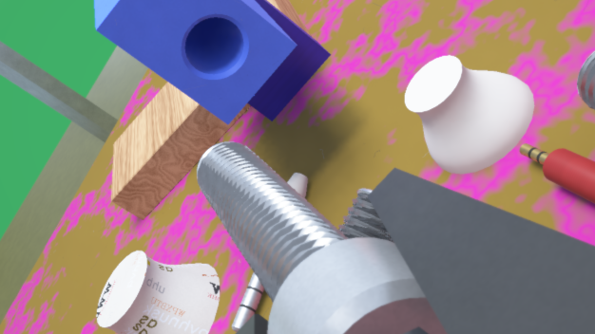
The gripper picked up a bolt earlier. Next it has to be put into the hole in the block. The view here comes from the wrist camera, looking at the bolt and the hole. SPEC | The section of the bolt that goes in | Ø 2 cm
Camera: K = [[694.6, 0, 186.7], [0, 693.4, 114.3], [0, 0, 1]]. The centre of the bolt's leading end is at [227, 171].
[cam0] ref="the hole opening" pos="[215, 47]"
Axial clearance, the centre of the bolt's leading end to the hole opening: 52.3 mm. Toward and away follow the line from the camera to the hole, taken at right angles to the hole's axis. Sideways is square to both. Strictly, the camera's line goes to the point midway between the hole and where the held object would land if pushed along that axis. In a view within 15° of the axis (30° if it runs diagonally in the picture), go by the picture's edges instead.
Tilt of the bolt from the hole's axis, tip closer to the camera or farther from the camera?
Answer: Farther

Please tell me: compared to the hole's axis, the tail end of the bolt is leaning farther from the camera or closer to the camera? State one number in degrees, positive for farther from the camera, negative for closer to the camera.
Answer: -9

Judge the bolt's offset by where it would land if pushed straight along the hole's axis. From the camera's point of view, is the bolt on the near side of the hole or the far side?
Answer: The far side.

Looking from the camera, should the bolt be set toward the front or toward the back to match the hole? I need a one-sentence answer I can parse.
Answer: It should be set toward the front.

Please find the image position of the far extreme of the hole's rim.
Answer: [226, 72]

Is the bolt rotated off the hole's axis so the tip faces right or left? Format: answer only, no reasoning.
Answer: Left

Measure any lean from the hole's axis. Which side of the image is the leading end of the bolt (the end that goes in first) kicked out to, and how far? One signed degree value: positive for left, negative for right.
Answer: 7°

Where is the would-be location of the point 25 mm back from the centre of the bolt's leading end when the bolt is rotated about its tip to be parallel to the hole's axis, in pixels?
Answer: [244, 214]

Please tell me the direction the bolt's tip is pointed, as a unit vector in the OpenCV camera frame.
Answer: [-0.18, -0.19, 0.96]
